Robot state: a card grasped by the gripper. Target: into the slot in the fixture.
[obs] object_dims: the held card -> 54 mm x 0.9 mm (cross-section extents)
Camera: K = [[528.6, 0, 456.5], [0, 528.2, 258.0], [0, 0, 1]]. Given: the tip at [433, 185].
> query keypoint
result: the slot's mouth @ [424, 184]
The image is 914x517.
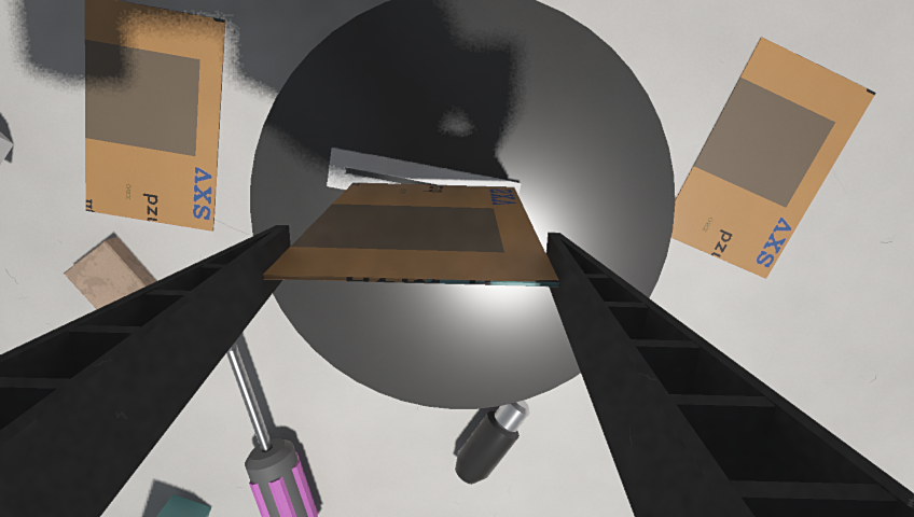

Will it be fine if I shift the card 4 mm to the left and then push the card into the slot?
Not yet. Tilt the card's tail end 5° toward the top of the picture, pivoting on its tip. Turn it 9° clockwise, as seen from its tail end. Then make that move, and guide it straight in.
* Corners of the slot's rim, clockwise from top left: [347, 167], [500, 196], [499, 201], [346, 173]
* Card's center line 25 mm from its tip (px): [429, 203]
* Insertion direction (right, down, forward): [0.00, -0.25, 0.97]
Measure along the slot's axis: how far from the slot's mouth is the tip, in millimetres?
Unclear from nearly end-on: roughly 0 to 10 mm. A look from the side would help.
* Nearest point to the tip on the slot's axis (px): [422, 187]
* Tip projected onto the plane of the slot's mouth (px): [434, 183]
